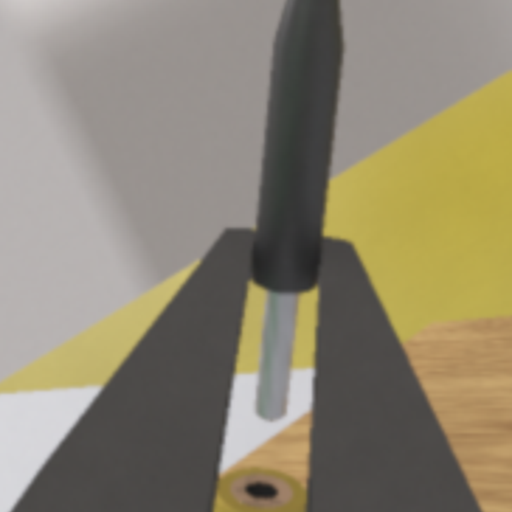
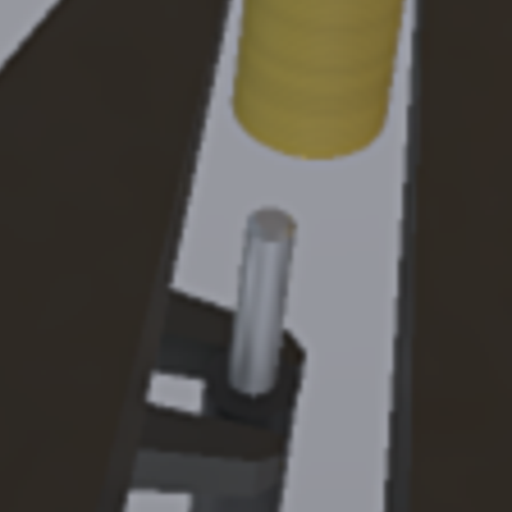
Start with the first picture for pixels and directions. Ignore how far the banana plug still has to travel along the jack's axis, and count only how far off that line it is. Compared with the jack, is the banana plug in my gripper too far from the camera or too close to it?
It's too close to the camera.
